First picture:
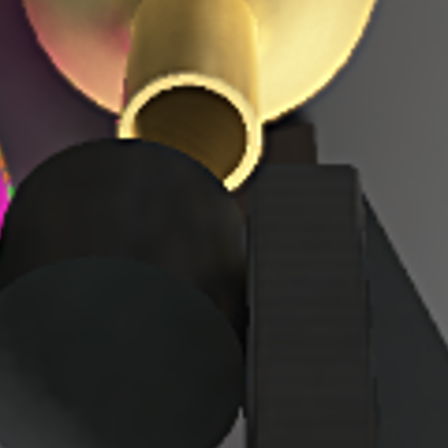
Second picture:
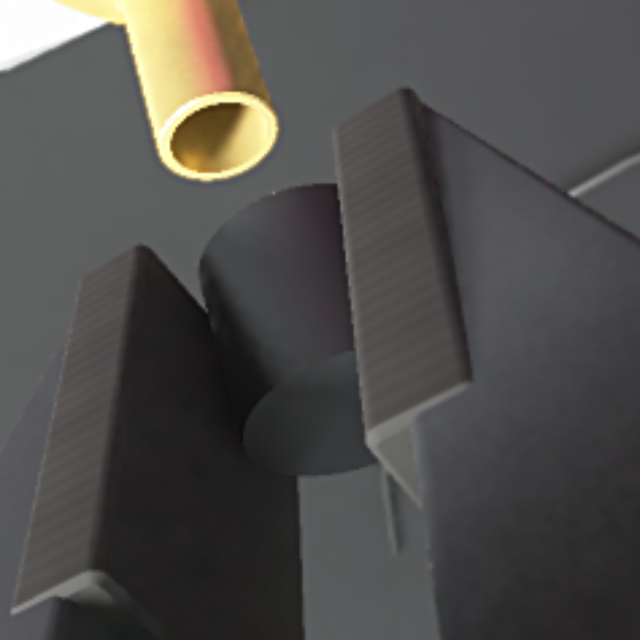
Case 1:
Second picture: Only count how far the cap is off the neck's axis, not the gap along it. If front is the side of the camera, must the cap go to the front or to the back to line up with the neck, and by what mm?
To the back, 1.7 mm.

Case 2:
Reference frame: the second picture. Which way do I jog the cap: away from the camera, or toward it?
away

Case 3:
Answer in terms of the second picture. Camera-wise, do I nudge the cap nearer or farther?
farther

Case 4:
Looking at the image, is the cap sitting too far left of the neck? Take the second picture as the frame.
No

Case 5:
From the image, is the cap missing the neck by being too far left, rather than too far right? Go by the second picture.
No

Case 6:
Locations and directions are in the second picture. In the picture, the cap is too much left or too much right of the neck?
Too much right
